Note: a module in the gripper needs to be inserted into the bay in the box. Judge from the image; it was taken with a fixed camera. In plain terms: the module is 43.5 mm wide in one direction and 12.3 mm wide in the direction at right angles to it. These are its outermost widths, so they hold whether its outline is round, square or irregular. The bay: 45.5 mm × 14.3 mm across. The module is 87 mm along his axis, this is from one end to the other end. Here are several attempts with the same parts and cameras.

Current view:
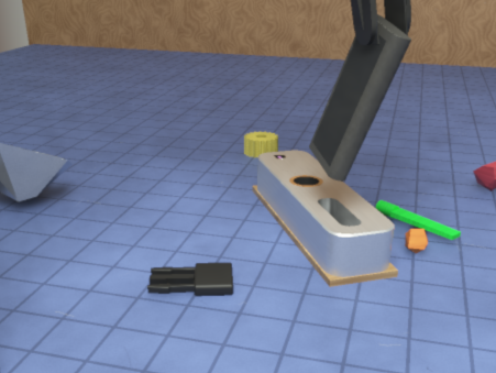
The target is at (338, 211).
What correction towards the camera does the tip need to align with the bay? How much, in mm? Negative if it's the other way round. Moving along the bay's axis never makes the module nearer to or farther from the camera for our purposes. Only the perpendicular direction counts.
+8.4
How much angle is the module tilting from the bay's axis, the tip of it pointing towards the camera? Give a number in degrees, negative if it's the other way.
-4

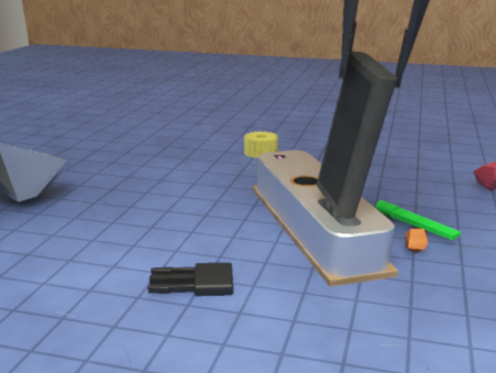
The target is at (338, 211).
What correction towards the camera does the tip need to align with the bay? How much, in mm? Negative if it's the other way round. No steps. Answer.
+5.3
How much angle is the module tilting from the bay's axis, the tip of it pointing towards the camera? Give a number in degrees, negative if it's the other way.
-6

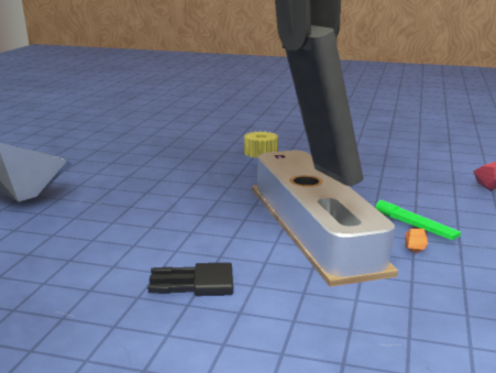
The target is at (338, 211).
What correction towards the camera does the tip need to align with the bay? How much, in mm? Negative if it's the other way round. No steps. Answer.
-1.3
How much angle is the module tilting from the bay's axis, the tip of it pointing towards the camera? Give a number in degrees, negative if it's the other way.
-8

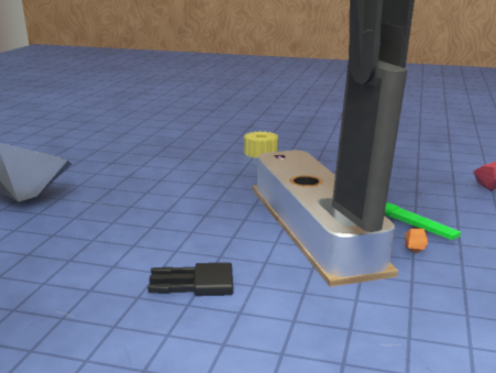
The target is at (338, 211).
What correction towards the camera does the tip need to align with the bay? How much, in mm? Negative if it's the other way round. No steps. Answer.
-25.3
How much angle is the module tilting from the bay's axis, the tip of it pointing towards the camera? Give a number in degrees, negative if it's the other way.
+1

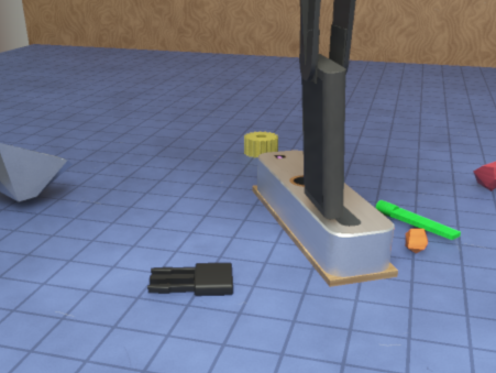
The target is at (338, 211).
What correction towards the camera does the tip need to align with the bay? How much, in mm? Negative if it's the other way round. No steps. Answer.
-2.0
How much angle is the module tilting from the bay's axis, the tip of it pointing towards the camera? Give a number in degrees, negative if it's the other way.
-5

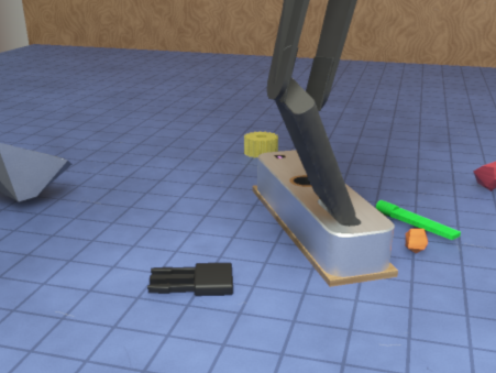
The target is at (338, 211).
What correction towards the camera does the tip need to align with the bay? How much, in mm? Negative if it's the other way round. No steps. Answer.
-0.7
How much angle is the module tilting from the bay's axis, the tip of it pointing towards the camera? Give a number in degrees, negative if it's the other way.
-26

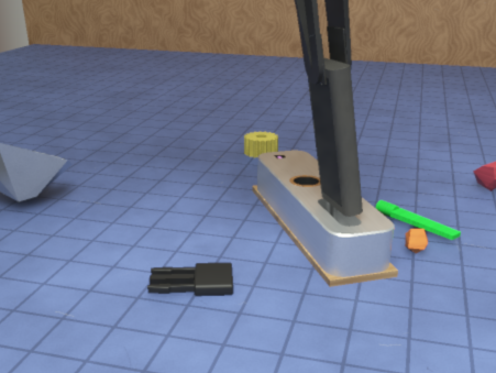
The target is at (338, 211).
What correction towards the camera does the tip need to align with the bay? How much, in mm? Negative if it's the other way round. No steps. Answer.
+3.2

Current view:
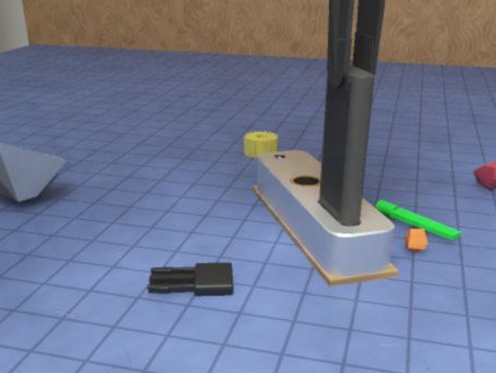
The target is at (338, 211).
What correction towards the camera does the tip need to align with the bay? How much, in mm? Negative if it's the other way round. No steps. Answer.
0.0
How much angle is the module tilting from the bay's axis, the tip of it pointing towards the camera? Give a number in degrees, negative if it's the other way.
0
